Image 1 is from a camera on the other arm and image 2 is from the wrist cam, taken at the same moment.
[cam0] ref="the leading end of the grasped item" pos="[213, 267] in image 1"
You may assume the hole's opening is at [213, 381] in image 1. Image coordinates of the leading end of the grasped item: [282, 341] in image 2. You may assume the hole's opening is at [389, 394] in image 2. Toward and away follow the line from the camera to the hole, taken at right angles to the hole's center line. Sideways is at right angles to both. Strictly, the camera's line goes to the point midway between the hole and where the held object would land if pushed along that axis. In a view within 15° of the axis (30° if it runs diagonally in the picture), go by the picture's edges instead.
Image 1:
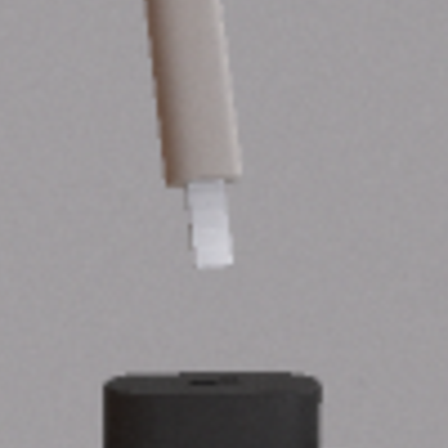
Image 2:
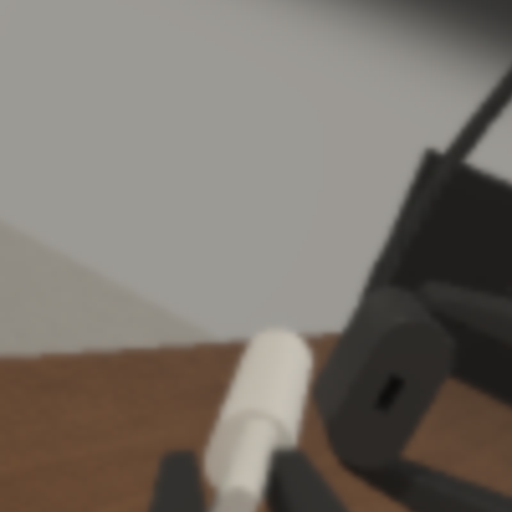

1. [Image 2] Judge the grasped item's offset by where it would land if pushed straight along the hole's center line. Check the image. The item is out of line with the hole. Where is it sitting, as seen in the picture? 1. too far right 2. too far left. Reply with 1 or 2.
2
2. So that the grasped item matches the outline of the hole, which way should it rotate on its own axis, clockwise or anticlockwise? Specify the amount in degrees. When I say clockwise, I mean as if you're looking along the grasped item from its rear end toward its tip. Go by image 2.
Hard to tell from this view: probably between 38 degrees clockwise and 1 degree anticlockwise. I'd look again from closer, or from another side.
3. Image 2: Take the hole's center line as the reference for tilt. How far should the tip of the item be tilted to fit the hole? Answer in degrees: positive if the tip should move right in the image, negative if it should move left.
-10°
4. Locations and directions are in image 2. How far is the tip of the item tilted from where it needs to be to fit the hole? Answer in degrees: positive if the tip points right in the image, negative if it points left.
+10°
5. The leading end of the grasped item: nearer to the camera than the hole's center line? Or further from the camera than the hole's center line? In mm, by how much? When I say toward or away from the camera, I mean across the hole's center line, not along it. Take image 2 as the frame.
Nearer, 19.9 mm
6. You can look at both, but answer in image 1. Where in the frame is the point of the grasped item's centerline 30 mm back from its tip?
[190, 66]
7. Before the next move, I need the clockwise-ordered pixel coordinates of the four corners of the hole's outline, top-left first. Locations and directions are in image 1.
[187, 380], [236, 379], [239, 383], [189, 384]
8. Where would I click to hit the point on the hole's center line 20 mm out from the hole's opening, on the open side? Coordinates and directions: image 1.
[215, 221]
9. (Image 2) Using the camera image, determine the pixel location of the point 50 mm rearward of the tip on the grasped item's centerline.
[241, 480]
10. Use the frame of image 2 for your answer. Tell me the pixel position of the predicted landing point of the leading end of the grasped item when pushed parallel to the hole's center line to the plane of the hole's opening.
[274, 318]
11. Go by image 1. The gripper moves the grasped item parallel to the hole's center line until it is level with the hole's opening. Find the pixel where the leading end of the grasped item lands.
[212, 350]
